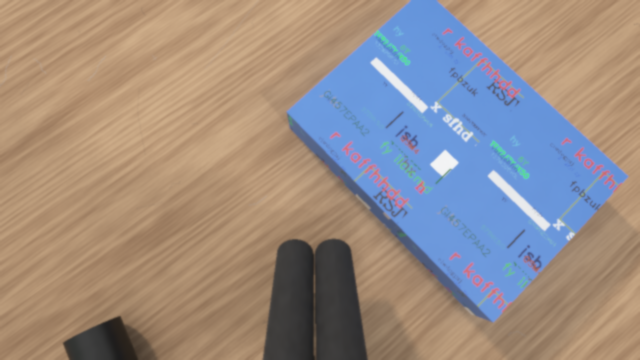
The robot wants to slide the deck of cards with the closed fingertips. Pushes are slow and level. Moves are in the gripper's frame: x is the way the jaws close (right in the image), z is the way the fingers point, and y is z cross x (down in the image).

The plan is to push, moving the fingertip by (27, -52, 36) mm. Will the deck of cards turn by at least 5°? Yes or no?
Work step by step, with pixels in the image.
The push goes from (314, 266) to (393, 71).
In the image, it goes mostly up.
The center of mass is at (447, 150).
The push's line passes left of the center of mass.
Pushing up, left of the center of mass, turns it clockwise.
Answer: Yes
